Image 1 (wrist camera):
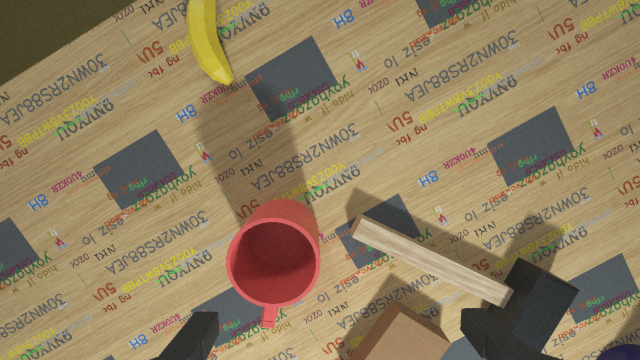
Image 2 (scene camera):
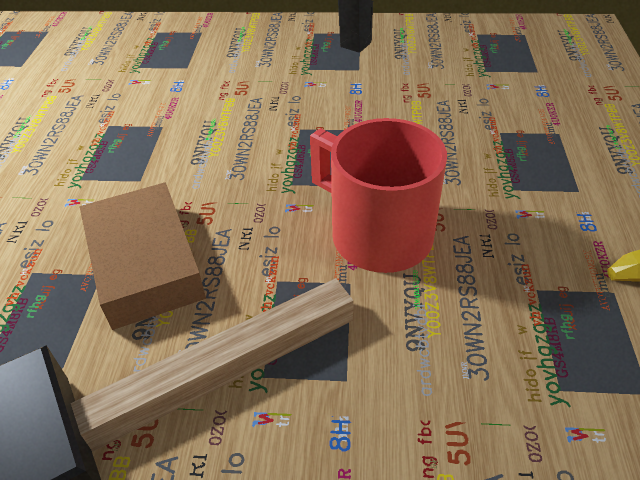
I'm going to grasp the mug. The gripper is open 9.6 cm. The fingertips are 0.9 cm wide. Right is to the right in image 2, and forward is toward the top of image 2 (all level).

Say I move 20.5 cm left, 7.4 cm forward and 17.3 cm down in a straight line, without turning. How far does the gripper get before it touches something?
All the way
